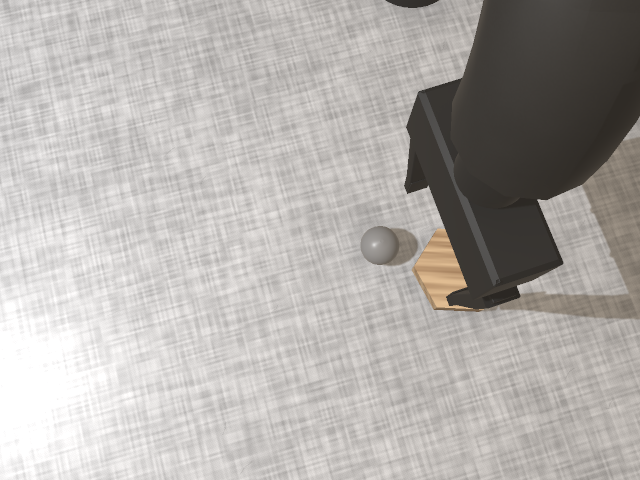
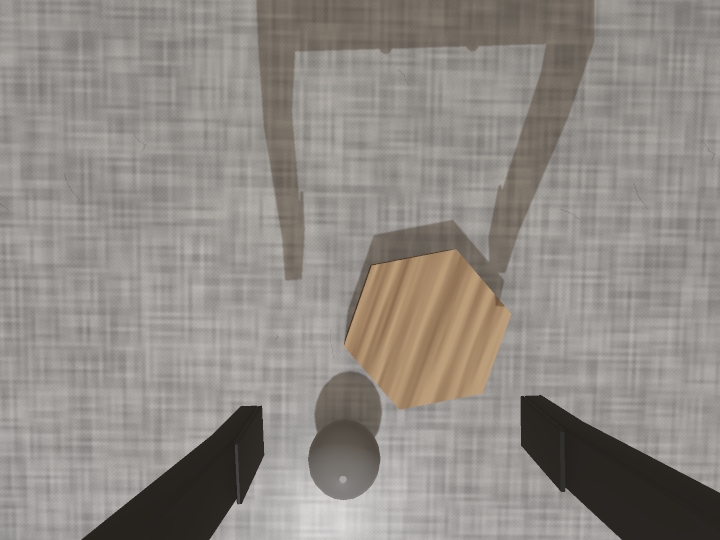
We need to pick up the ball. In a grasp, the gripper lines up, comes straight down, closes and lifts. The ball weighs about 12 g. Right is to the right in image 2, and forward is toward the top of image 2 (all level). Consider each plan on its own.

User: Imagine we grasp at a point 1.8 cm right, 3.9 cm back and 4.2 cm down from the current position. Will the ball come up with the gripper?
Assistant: No

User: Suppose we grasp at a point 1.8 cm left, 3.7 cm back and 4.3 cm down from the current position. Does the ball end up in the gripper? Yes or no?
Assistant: Yes

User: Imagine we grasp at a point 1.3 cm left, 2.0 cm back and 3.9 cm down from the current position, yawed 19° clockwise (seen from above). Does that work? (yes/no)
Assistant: no

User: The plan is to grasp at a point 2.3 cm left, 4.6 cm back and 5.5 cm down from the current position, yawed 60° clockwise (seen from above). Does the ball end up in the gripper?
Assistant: Yes

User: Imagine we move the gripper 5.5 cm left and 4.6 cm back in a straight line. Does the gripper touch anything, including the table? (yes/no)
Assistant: no

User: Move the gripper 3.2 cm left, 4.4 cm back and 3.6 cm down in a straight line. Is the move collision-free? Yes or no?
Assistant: Yes
